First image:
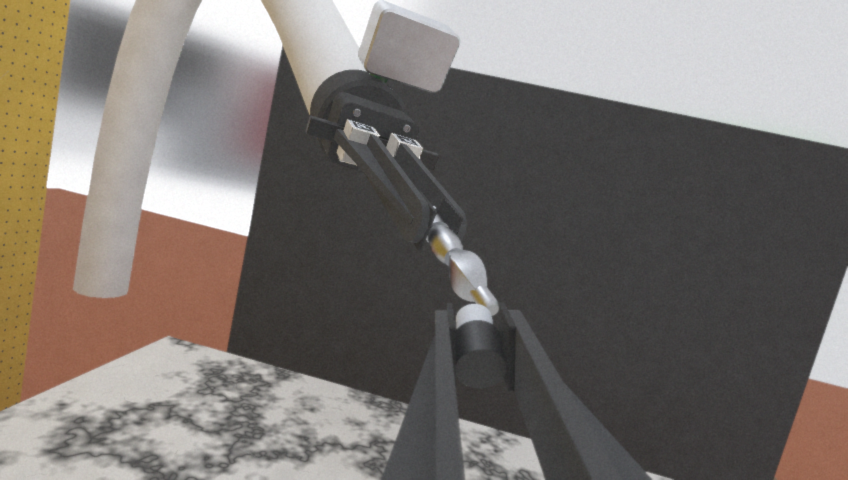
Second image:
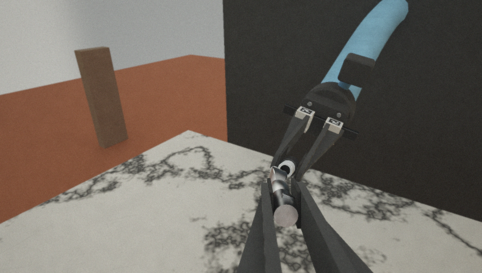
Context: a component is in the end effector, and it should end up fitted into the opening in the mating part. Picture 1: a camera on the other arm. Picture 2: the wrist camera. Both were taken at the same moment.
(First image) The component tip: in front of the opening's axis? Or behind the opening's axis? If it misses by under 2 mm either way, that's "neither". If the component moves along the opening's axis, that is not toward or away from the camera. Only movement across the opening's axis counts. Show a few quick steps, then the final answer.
The first image: tip at (492, 310), opening at (473, 317)
The second image: tip at (273, 169), opening at (284, 170)
Let g be the gap along the axis, d the offset away from the first image's camera, and s the offset to the right in the first image
s ≈ 6.5 mm
In the first image it looks 1.8 mm out along the axis: 0.61 g - 0.79 d + 0.03 s = 1.8
In the second image it looks 5.8 mm out along the axis: 0.28 g + 0.94 d + 0.21 s = 5.8
Solving: g = 6.3 mm, d = 2.8 mm
=> Behind

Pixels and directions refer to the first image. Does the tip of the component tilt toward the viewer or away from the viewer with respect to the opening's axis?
Away

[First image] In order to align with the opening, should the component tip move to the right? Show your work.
Tip at (492, 310), opening at (473, 317)
Gap along the axis ≈ 6.3 mm
Pushed straight in, it lands at (494, 321)
Its miss has a component of 19.8 px to the right
Scale that way ≈ 3.06 px/mm
Offset = 19.8 / 3.06 = 6.5 mm
=> No
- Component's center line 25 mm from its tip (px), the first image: (464, 271)
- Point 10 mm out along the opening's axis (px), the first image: (471, 300)
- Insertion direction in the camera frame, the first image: [-0.01, 0.47, -0.88]
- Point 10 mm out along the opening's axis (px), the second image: (282, 172)
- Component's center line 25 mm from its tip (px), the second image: (276, 180)
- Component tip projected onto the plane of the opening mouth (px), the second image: (275, 168)
